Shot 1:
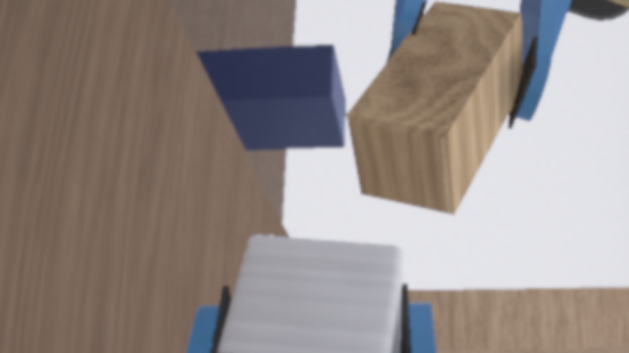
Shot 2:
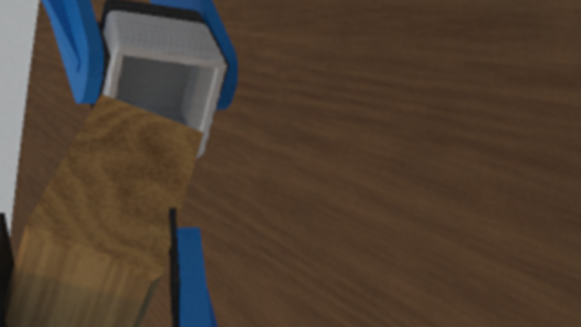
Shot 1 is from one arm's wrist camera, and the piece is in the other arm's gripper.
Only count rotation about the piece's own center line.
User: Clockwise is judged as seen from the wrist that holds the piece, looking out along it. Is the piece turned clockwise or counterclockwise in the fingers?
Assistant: clockwise
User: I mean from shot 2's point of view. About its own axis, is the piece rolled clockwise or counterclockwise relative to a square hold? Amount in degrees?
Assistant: clockwise, 19°
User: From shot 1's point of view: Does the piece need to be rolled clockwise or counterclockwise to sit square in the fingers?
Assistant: clockwise
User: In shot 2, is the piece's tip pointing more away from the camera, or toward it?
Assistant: away
